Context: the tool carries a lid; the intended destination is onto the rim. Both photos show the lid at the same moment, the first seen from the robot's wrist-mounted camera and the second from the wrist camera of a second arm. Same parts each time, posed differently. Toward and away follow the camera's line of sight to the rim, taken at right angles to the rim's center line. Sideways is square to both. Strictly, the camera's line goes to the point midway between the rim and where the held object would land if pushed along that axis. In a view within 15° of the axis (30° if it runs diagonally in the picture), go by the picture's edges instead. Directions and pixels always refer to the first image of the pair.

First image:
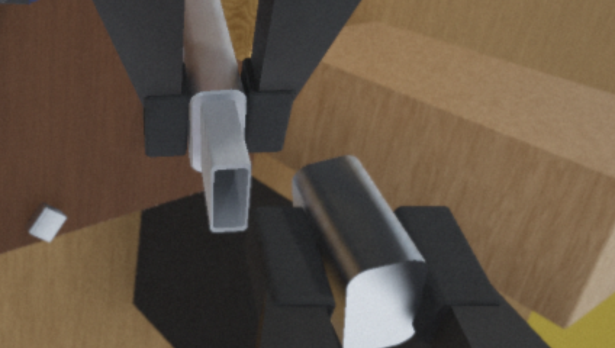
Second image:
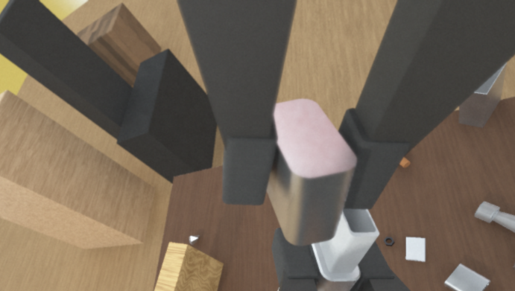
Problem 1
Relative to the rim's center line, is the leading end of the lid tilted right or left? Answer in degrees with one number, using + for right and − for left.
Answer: -8
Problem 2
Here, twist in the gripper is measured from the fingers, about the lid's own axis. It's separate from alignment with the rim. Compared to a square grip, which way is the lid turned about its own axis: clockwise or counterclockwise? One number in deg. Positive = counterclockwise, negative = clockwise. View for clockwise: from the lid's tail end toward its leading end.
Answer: 11
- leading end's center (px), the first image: (324, 203)

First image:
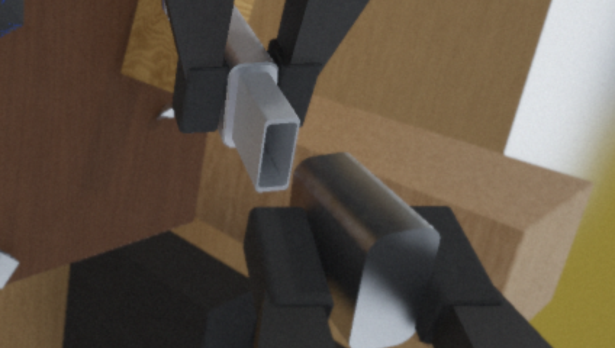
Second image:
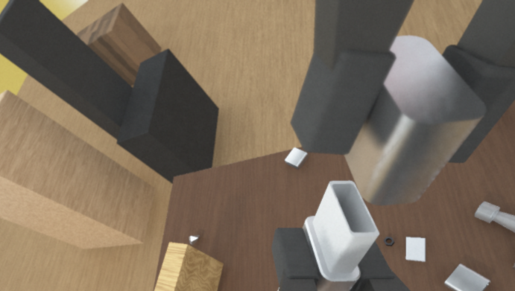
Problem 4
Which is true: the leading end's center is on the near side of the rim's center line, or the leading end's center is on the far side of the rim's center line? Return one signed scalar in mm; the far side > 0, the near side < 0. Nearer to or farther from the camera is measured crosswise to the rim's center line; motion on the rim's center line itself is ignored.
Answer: -0.1
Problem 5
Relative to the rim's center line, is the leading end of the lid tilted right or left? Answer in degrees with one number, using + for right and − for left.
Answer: -9
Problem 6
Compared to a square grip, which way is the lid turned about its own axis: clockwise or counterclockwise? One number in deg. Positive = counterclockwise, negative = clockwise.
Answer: 1
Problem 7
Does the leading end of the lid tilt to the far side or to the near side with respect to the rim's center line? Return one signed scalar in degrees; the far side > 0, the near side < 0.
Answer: 2
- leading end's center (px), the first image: (317, 208)

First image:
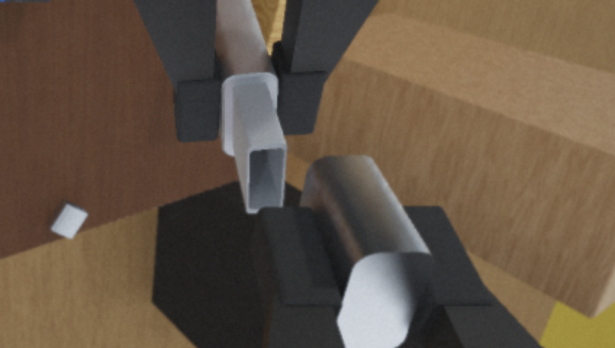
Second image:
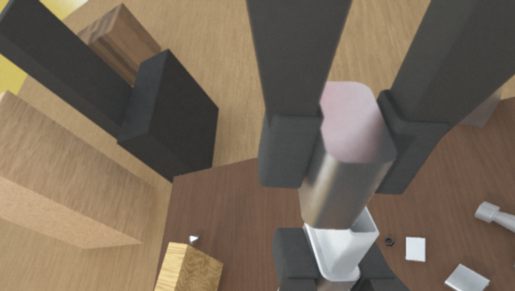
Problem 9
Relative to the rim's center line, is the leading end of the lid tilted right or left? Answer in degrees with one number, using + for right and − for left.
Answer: -4
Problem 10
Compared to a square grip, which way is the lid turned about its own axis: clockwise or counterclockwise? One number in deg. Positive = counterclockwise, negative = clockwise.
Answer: 0
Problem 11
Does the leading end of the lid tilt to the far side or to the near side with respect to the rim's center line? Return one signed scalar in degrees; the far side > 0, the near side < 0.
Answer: 4
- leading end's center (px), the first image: (331, 204)
